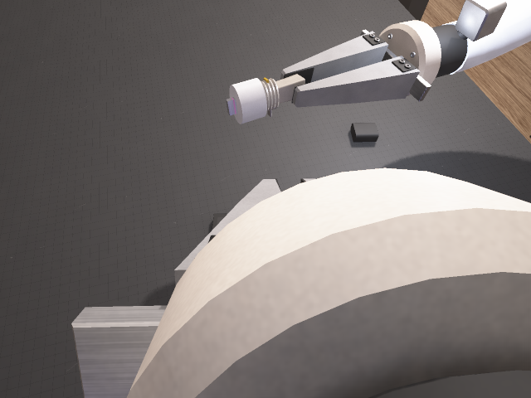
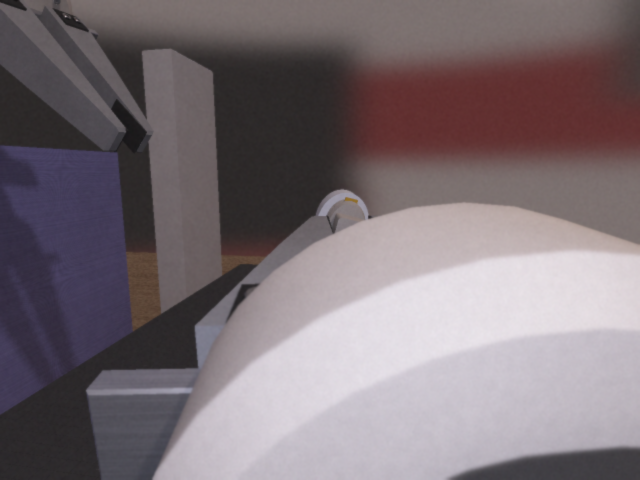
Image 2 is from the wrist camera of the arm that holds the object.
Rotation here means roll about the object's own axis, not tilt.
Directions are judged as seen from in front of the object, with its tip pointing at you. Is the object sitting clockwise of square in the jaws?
No

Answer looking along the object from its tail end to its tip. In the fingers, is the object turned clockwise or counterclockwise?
Clockwise

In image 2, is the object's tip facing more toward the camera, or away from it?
Away
